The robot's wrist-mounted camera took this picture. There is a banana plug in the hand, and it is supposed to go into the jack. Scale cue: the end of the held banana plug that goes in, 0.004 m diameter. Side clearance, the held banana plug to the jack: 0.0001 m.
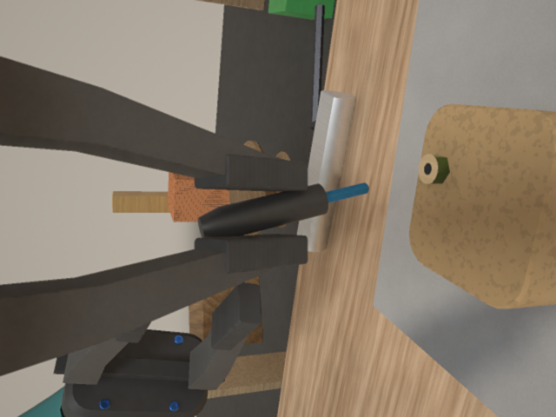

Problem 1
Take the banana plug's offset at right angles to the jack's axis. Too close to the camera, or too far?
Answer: Too far.

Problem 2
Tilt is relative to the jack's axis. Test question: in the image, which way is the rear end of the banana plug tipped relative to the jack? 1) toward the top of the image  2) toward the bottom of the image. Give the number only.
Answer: 2

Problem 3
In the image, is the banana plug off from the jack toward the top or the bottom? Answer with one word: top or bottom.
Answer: bottom

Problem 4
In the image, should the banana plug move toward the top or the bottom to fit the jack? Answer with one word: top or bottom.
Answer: top
